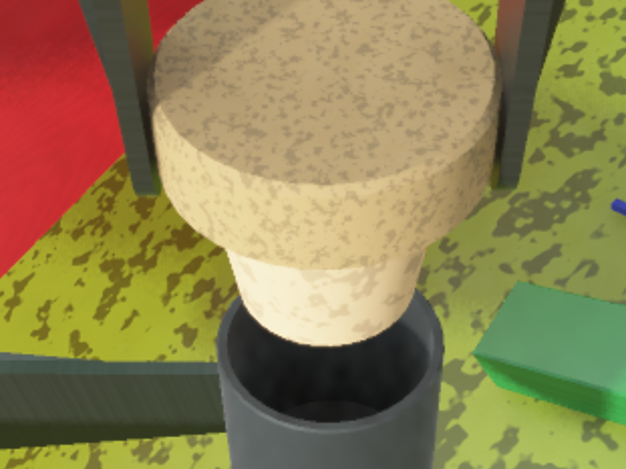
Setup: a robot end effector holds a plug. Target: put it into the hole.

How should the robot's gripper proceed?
It's lined up and straight, so guide it straight in.
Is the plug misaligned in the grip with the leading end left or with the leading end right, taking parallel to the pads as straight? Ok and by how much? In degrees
0°
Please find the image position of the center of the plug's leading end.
[327, 278]
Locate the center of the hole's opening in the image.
[330, 339]
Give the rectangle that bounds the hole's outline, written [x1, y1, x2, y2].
[227, 265, 433, 422]
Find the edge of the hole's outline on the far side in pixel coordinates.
[329, 264]
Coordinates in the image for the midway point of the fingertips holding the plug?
[325, 175]
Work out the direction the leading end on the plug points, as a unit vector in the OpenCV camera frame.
[0.01, 0.58, 0.81]
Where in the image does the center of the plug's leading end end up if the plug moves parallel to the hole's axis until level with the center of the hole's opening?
[328, 341]
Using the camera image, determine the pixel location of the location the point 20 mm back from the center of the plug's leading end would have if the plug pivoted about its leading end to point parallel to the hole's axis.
[325, 168]
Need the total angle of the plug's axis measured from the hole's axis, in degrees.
0
